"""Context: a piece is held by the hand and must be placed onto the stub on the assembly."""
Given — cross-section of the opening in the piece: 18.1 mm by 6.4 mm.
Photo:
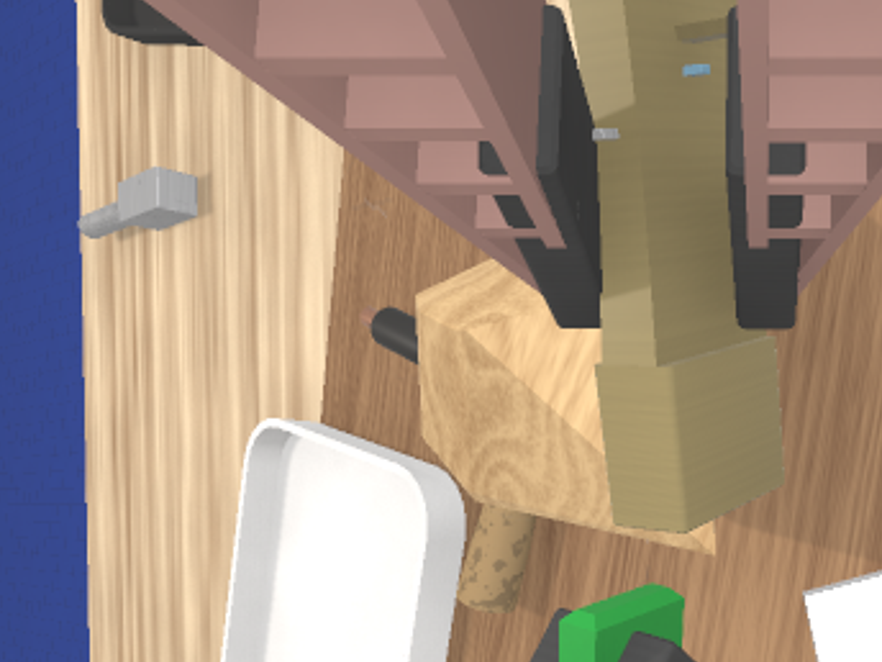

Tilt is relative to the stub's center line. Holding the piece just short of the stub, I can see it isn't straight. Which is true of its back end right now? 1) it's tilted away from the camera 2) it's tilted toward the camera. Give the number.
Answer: 2
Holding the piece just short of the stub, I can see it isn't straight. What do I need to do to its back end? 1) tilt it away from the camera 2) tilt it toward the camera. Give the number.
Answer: 1
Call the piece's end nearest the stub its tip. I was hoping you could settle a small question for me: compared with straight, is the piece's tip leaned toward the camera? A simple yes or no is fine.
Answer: No
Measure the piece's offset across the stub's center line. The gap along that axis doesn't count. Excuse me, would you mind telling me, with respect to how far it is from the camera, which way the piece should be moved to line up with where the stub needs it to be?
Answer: Farther from the camera
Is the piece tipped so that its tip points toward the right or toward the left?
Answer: Its tip points toward the right.
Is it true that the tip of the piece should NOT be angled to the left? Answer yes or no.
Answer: no
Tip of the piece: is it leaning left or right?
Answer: Right.
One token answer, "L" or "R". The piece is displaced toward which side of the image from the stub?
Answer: R
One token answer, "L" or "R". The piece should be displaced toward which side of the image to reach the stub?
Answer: L
